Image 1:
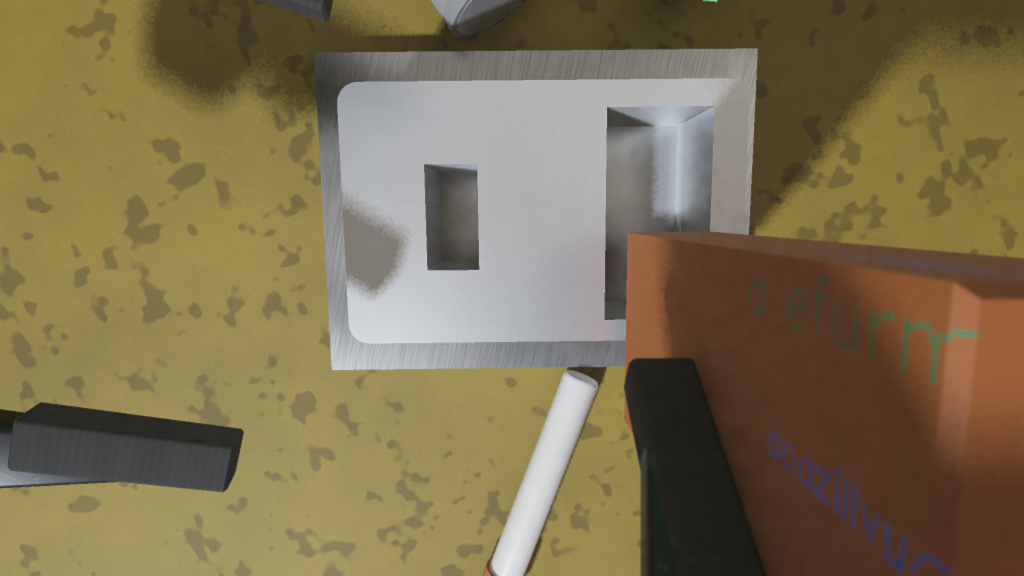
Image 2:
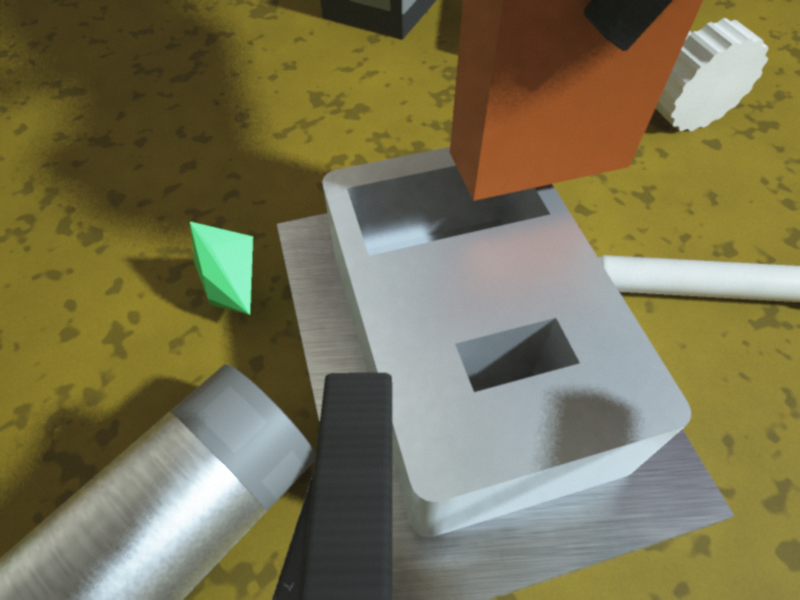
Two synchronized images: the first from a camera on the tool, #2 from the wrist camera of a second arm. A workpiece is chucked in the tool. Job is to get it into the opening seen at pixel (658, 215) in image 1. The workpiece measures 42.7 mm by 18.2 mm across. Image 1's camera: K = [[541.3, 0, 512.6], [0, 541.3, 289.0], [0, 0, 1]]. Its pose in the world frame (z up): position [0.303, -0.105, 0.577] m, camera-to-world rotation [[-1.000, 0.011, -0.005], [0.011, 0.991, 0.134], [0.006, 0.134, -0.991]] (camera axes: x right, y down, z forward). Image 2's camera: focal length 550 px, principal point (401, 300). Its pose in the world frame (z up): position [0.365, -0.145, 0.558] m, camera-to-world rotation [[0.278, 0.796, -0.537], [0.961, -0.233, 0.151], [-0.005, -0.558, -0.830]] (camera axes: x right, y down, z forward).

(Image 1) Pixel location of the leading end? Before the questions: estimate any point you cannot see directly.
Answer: (665, 326)
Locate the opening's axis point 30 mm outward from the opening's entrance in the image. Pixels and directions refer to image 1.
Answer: (704, 215)
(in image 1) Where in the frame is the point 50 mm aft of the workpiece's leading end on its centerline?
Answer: (773, 403)
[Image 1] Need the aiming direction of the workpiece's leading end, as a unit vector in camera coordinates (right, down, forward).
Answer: [-0.01, -0.14, 0.99]
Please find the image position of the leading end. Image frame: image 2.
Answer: (537, 162)
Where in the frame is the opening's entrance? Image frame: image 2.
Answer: (446, 201)
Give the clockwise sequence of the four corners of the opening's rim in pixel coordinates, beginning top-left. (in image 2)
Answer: (346, 188), (514, 153), (550, 214), (368, 255)
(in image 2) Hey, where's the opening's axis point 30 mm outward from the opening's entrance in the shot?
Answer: (455, 104)
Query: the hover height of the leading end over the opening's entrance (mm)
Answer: 6.5 mm
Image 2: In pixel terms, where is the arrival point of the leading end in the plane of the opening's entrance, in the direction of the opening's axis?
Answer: (532, 181)
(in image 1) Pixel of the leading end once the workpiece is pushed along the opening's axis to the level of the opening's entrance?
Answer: (657, 321)
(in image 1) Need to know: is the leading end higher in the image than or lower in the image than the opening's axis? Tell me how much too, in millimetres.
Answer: lower, 23.2 mm
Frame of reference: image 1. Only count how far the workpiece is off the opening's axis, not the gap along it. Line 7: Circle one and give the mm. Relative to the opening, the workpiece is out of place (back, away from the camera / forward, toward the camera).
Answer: Back, away from the camera, 9.0 mm
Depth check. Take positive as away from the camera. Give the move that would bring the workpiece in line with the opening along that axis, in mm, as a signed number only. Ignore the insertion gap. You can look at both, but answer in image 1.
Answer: -9.0
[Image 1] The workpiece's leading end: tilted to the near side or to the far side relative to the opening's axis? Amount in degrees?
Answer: 0°
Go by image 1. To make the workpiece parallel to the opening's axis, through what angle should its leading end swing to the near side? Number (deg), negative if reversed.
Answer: 0
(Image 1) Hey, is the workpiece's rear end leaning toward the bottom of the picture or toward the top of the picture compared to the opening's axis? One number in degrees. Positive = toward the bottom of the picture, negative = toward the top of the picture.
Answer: 0
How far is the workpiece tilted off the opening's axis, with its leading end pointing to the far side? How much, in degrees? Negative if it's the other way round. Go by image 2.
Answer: 0
